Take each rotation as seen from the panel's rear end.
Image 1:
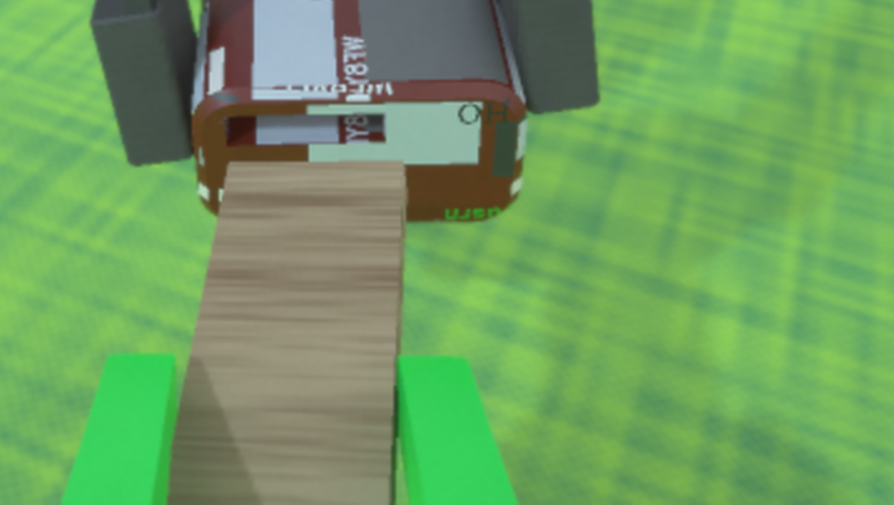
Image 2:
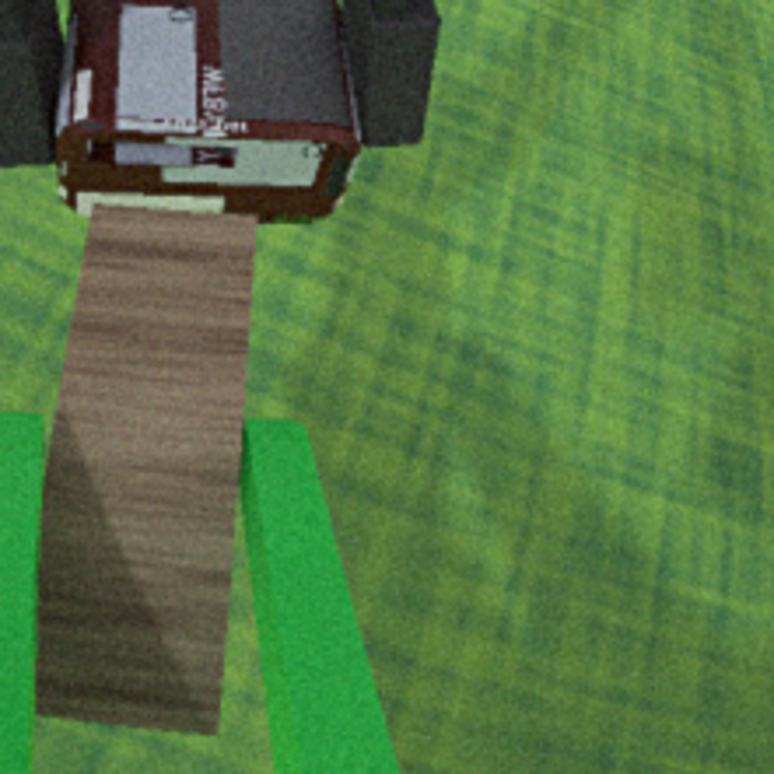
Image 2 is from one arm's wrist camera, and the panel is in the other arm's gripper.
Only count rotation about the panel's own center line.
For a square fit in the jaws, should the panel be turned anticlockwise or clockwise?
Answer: Clockwise
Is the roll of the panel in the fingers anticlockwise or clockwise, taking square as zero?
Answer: Anticlockwise
